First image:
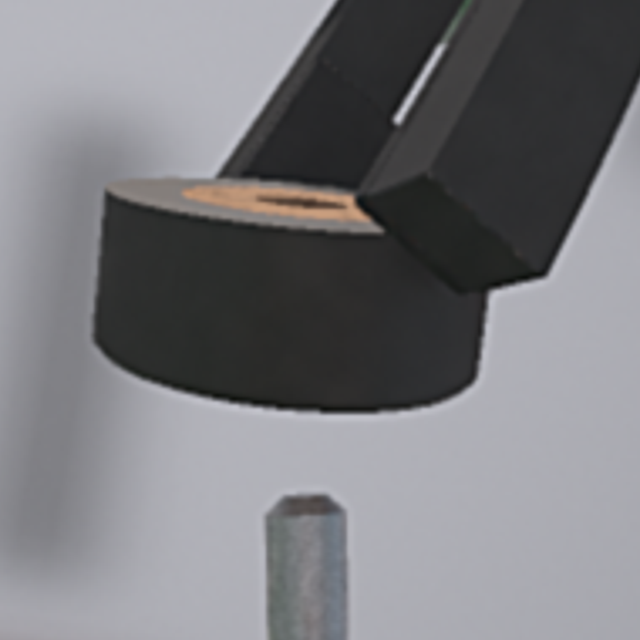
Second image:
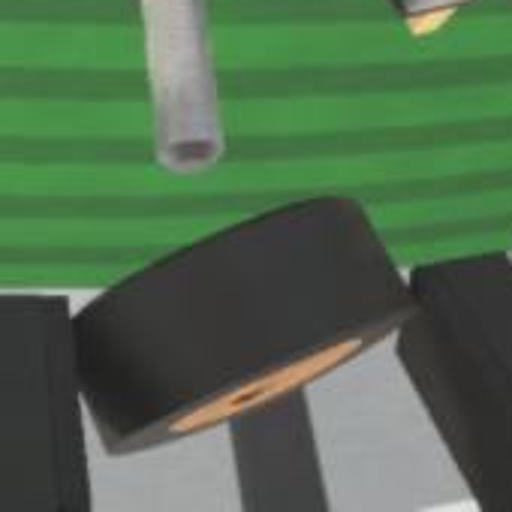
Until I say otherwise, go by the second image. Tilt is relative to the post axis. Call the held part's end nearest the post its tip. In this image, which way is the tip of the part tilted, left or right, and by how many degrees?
Left, 18 degrees
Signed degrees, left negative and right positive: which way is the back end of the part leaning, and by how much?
+18°
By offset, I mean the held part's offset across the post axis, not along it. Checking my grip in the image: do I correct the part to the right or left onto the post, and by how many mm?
Left, 1 mm
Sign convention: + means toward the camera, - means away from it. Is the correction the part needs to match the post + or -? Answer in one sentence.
The correction is +.
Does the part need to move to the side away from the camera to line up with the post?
No
